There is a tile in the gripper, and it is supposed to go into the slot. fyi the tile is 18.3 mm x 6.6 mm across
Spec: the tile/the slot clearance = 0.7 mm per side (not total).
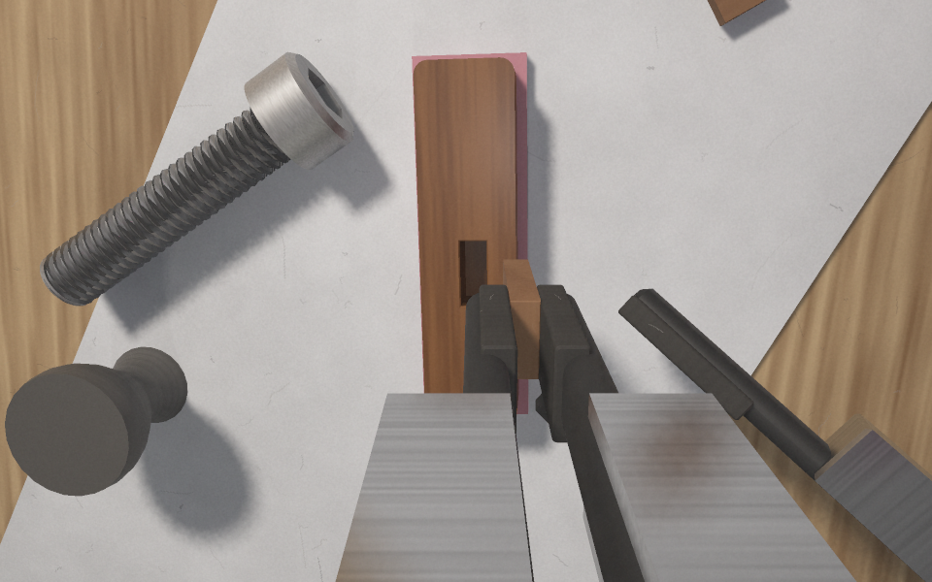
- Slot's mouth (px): [473, 274]
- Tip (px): [515, 292]
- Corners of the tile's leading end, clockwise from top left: [503, 259], [528, 259], [526, 324], [502, 324]
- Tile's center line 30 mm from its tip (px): [522, 329]
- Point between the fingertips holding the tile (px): [520, 323]
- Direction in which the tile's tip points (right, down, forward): [0.00, -0.28, 0.96]

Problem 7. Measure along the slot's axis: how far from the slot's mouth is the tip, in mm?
Unclear when looking along the axis: about 8 to 30 mm. A side view would settle it.
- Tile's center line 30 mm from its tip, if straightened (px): [510, 318]
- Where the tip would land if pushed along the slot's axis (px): [517, 278]

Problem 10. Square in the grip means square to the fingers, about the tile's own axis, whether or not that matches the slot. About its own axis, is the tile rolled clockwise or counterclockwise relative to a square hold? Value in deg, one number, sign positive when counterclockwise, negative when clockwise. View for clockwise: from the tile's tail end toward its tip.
0

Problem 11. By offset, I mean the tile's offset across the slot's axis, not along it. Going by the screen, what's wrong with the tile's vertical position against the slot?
It's low

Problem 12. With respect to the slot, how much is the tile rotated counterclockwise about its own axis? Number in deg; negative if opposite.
-1

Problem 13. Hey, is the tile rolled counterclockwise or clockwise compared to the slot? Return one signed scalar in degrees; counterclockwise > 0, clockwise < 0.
-1

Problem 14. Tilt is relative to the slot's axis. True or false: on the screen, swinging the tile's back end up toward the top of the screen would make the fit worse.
False

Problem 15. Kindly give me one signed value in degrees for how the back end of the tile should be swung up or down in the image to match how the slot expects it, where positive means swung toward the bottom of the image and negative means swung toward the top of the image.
-5°
